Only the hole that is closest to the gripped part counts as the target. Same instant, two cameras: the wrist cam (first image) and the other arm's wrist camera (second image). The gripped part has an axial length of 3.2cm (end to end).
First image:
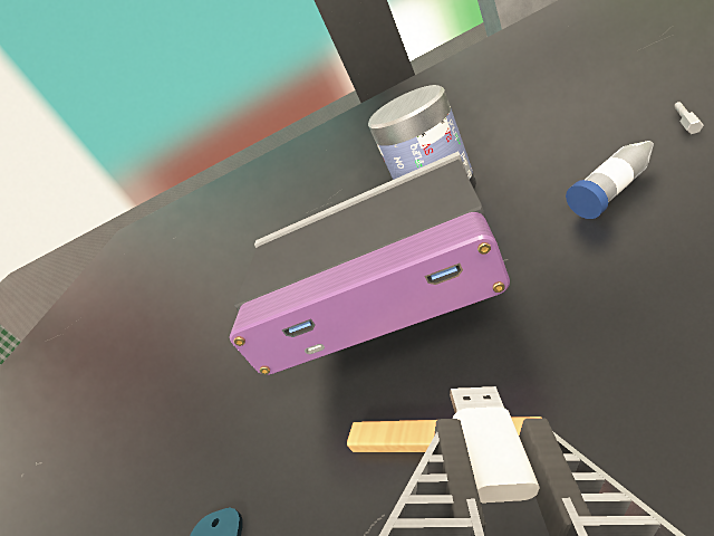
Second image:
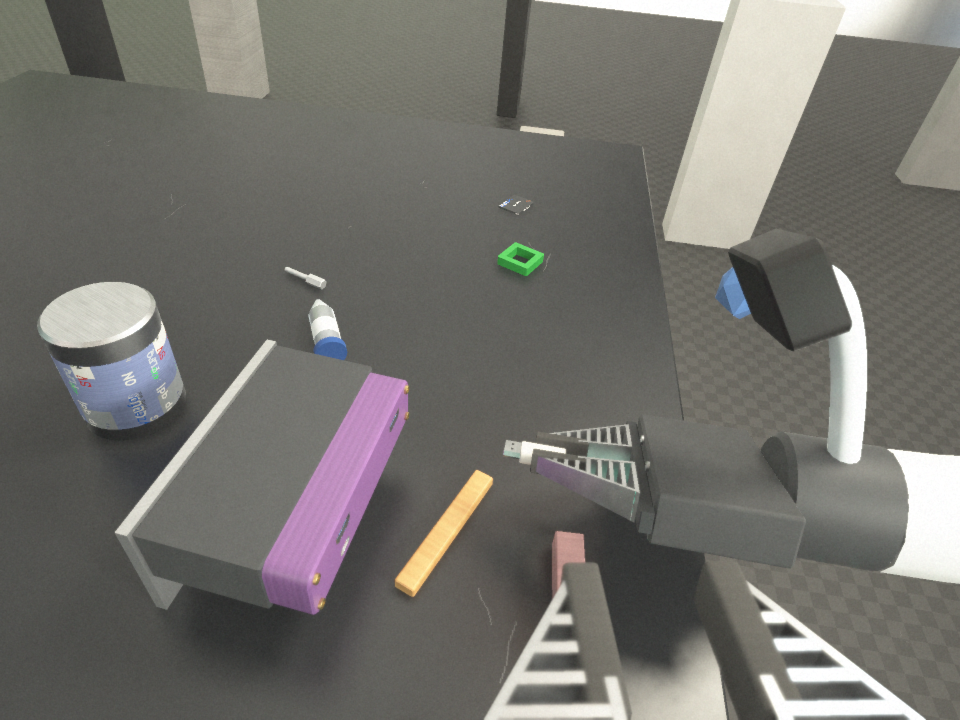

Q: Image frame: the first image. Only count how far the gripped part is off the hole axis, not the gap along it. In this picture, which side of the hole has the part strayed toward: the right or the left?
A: It has strayed toward the left.
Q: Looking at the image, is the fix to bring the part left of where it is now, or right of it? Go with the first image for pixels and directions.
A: The fix is to bring it right.
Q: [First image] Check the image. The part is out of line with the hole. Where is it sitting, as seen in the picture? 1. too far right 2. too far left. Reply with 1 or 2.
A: 2
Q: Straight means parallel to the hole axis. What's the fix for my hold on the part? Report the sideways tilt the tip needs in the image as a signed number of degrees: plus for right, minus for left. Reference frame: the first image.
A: 4°
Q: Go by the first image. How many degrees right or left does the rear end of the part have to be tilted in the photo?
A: 4° left.
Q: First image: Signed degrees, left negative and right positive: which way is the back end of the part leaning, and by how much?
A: +4°
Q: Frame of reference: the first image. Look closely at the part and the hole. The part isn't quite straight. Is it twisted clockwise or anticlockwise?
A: clockwise
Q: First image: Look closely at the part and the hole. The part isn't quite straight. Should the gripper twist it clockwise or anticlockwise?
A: anticlockwise
